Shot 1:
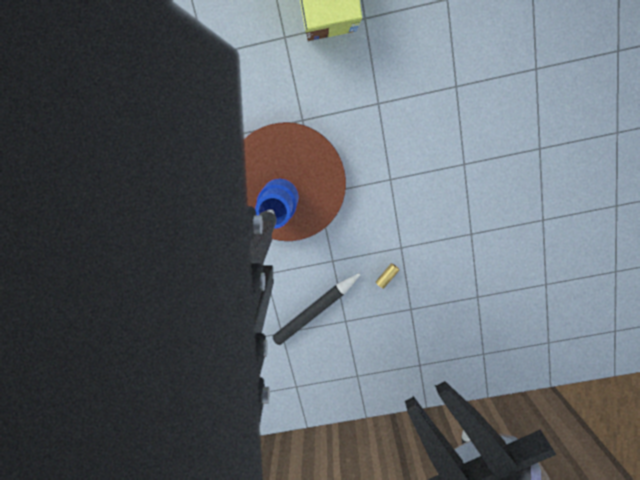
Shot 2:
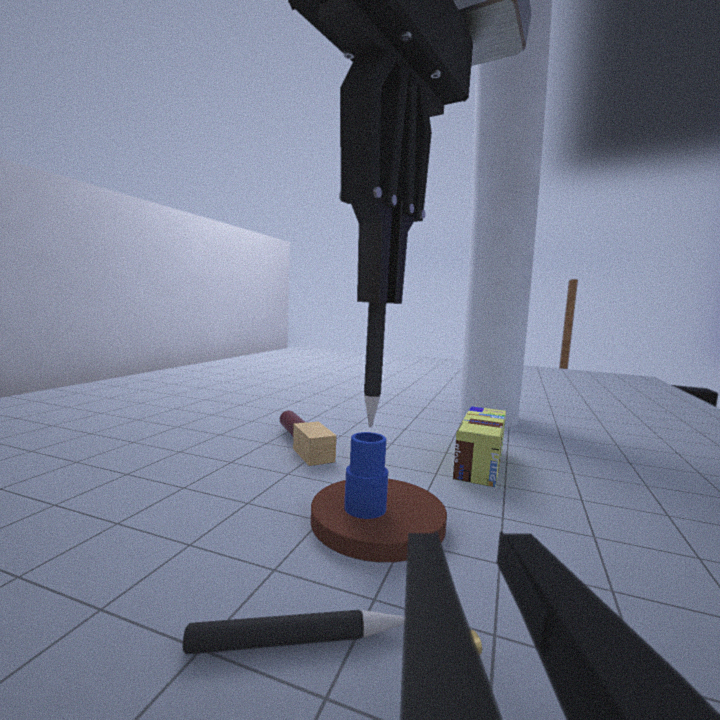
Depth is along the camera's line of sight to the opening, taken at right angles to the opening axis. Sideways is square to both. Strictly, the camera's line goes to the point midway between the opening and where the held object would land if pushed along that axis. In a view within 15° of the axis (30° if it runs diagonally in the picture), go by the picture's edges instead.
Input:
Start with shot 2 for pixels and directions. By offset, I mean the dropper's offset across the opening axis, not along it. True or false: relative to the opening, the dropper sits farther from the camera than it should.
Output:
True
